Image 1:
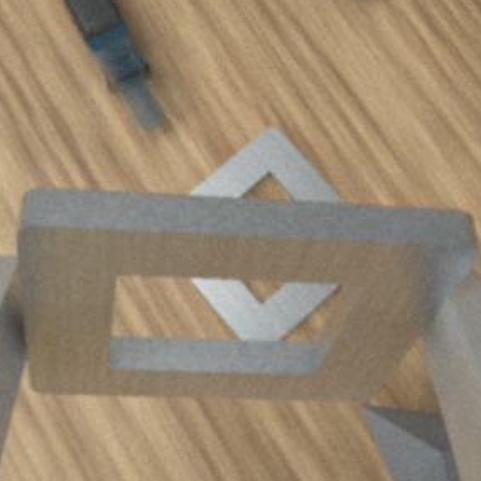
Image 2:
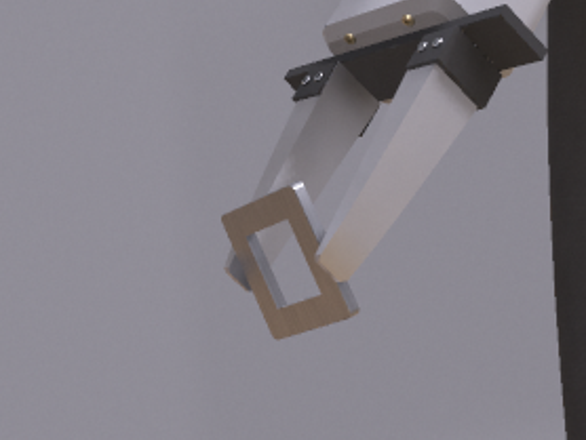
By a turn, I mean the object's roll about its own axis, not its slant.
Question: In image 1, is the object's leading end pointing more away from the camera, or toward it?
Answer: away
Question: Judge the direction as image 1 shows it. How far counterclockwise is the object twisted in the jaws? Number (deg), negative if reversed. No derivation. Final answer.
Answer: -8
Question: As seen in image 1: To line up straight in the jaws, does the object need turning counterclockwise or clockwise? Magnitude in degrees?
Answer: counterclockwise, 8°
